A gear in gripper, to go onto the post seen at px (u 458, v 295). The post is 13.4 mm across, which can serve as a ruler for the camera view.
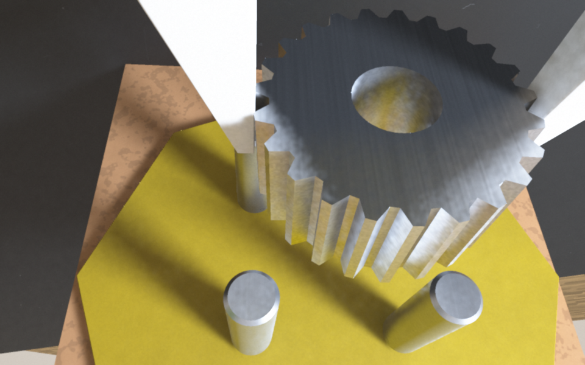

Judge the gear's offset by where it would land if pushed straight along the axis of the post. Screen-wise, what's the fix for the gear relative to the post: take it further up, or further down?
Take it further down on the screen.

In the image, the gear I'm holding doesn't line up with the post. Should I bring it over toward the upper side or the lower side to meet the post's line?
lower

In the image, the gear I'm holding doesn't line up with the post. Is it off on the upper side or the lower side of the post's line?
upper

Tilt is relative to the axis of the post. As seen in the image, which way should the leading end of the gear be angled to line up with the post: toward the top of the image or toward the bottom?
top

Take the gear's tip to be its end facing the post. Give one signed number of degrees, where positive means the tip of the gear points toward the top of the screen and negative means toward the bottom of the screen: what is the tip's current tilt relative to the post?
-3

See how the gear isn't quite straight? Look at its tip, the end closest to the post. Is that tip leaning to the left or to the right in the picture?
Right

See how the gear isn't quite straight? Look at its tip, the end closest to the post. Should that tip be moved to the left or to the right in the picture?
Left

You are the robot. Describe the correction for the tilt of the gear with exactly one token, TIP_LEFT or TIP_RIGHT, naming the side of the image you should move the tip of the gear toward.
TIP_LEFT

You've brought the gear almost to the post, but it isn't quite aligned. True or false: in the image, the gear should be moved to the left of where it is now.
False

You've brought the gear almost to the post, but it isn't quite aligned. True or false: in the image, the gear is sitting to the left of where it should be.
True
